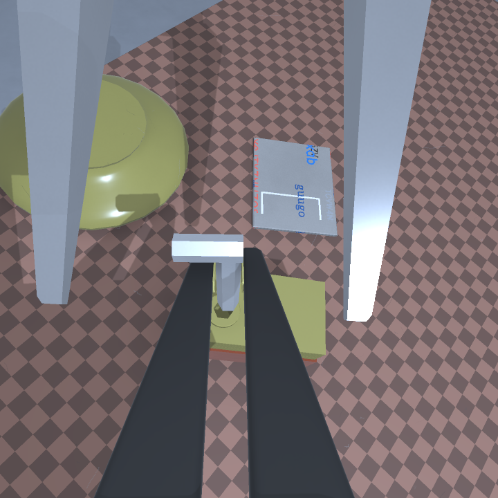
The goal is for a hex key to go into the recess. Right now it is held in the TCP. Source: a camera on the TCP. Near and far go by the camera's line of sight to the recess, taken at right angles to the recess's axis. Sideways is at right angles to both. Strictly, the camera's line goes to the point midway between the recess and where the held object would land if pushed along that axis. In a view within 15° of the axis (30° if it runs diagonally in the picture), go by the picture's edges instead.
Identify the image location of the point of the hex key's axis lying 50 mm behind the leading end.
(228, 251)
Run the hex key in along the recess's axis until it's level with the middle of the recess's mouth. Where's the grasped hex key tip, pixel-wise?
(222, 312)
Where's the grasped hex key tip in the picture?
(228, 302)
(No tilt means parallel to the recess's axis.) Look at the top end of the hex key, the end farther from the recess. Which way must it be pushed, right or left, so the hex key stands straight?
Right
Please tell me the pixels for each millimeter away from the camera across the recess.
2.0
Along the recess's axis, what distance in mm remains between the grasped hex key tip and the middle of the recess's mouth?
17 mm
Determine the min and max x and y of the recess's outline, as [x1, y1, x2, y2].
[213, 300, 233, 318]
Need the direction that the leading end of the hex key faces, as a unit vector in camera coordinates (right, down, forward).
[-0.05, 0.46, 0.88]
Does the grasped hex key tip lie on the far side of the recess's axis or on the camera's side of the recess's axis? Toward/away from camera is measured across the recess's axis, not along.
camera's side
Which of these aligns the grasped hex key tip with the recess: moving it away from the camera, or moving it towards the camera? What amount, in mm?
away, 1 mm
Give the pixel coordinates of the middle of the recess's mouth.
(223, 309)
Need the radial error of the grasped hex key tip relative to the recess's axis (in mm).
1 mm
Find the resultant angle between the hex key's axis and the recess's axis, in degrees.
9 degrees
